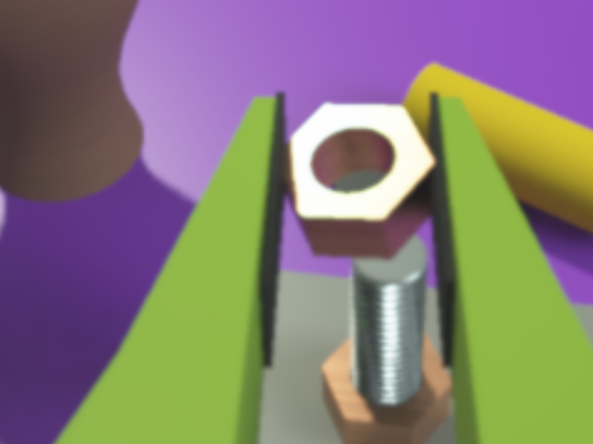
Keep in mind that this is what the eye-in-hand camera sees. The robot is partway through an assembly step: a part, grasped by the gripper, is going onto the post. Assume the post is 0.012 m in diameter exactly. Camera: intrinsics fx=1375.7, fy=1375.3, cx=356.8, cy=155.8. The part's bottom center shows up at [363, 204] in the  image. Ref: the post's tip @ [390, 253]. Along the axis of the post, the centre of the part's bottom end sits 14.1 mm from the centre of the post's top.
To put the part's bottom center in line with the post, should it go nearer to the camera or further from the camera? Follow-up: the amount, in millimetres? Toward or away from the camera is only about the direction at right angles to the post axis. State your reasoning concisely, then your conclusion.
Bottom at [363, 204], post at [390, 253]
Gap along the axis ≈ 14.1 mm
Pushed straight on, it lands at [362, 266]
Its miss has a component of 13.0 px nearer to the camera
Scale that way ≈ 5.19 px/mm
Offset = 13.0 / 5.19 = 2.5 mm
=> 2.5 mm further
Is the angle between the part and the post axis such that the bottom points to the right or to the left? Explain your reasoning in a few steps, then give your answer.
Bottom at [363, 204]
10 mm back along its center line: [352, 160]
If it were straight, that would be at [363, 156]
The difference has a component of 10.3 px to the left
At about 7.28 px/mm, that's 10.3 / 7.28 = 1.4 mm
Its upper end leans asin(1.4 / 10) = 8° that way, so its bottom points to the right
=> Right
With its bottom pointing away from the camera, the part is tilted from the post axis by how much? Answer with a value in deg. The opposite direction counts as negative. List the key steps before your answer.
If it were straight, the part would be seen about 41° from end-on
It's seen about 38° from end-on
Its upper end leans 41 - 38 = 3° nearer to the camera, so its bottom points further from the camera
=> +3
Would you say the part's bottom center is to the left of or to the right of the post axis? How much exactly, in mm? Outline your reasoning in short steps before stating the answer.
Bottom at [363, 204], post at [390, 253]
Gap along the axis ≈ 14.1 mm
Pushed straight on, it lands at [362, 266]
Its miss has a component of 27.0 px to the left
Scale that way ≈ 6.63 px/mm
Offset = 27.0 / 6.63 = 4.1 mm
=> 4.1 mm left
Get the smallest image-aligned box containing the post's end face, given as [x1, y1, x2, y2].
[352, 224, 427, 283]
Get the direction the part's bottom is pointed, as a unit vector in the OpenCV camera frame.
[0.14, 0.63, 0.76]
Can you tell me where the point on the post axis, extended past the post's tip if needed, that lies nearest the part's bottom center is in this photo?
[391, 191]
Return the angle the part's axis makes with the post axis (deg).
9
